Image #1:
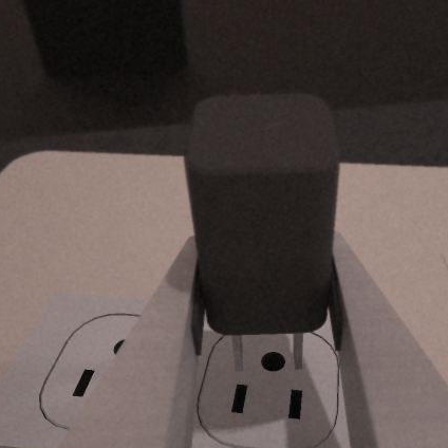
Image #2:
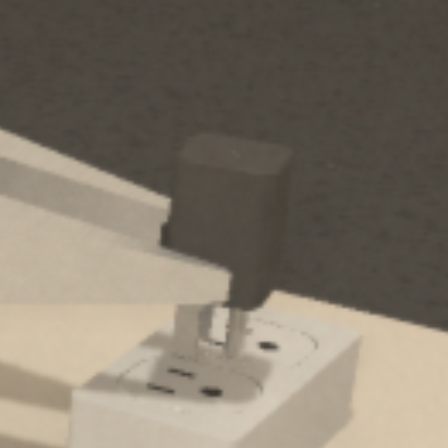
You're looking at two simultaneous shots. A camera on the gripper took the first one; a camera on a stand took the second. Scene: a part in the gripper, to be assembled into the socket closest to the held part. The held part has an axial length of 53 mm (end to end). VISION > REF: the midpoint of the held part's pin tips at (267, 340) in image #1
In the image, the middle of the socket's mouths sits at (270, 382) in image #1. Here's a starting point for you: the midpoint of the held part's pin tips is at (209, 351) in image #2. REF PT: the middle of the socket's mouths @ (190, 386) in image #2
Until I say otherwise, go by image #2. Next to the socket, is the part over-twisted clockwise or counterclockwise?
counterclockwise
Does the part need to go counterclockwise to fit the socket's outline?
No
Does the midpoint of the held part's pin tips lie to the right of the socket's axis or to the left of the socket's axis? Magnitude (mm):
3.8 mm right
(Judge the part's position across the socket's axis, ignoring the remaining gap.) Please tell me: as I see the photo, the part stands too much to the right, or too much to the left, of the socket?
Too much to the right
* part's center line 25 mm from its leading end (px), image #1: (265, 257)
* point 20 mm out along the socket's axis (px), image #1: (268, 324)
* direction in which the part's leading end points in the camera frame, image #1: [0.02, 0.76, 0.65]
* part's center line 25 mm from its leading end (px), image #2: (221, 258)
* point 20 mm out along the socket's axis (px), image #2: (199, 313)
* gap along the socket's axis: 10.2 mm
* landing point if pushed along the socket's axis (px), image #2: (205, 388)
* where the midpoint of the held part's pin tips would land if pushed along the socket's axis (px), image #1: (268, 368)
